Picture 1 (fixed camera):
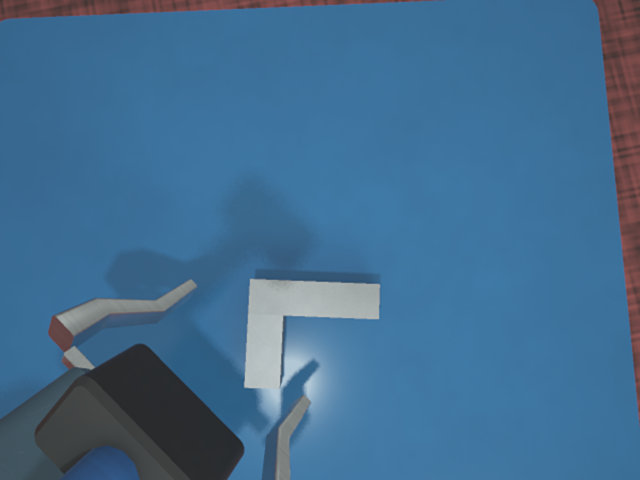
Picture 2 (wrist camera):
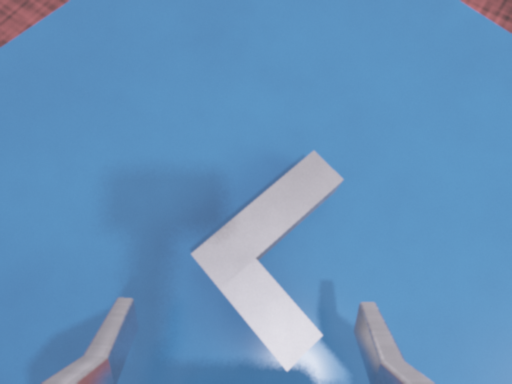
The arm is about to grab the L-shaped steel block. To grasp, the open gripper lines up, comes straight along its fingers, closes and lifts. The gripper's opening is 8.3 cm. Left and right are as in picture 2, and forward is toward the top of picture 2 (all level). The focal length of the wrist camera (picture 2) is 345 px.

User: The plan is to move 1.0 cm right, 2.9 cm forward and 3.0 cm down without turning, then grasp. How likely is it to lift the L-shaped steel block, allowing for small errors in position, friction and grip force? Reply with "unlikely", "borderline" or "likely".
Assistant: likely

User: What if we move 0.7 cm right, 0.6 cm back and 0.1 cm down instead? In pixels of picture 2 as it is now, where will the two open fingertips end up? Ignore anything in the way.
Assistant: (154, 331) and (376, 335)

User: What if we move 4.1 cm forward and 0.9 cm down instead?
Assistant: (152, 213) and (342, 217)
